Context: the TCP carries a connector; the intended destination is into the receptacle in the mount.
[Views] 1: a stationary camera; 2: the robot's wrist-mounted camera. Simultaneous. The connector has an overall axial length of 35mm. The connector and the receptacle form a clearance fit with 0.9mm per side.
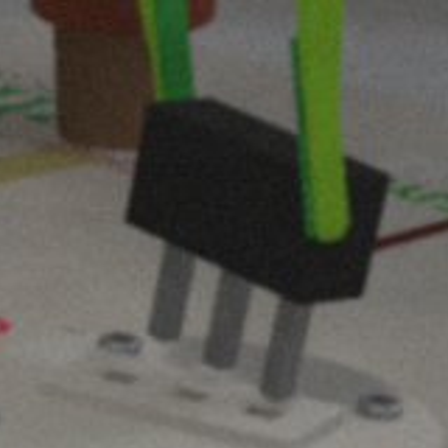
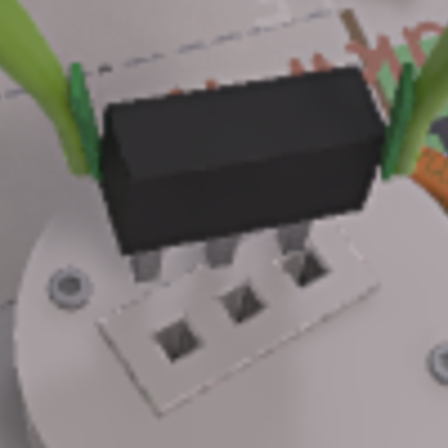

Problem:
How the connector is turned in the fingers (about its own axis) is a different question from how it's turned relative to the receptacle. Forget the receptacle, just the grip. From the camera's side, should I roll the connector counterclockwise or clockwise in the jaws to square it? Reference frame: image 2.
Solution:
clockwise
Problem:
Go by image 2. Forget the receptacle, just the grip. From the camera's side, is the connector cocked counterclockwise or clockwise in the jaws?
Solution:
counterclockwise
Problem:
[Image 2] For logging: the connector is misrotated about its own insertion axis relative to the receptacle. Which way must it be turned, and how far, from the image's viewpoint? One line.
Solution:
counterclockwise 17 degrees
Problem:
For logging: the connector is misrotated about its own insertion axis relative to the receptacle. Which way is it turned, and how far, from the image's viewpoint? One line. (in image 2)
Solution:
clockwise 17 degrees
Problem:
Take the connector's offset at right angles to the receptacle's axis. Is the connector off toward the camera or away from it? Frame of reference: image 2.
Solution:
away
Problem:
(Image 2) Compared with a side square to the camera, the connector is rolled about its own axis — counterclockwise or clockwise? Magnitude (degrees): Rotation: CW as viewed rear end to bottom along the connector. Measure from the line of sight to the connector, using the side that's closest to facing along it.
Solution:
28° counterclockwise
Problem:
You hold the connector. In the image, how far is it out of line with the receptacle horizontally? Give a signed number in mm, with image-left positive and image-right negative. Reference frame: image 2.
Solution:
+4.8 mm
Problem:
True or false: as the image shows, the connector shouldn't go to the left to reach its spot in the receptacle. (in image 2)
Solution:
True
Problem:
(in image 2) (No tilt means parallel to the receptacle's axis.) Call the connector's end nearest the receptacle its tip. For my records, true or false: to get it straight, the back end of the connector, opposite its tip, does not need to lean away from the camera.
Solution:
True
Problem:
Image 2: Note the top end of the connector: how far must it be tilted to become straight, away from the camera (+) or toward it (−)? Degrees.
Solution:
-7°
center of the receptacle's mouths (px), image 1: (190, 391)
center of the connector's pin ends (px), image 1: (218, 365)
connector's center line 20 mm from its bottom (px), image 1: (245, 237)
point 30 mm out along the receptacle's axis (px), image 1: (207, 193)
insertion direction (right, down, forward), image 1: [-0.02, 0.91, 0.41]
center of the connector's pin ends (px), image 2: (218, 257)
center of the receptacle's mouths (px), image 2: (241, 301)
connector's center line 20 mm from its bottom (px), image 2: (234, 184)
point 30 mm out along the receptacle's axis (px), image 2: (259, 211)
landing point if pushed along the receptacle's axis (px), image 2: (217, 263)
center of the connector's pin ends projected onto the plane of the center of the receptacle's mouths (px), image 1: (217, 378)
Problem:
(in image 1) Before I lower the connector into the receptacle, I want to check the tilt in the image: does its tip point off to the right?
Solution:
No
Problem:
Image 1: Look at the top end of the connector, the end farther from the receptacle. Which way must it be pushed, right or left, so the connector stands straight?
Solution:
Left
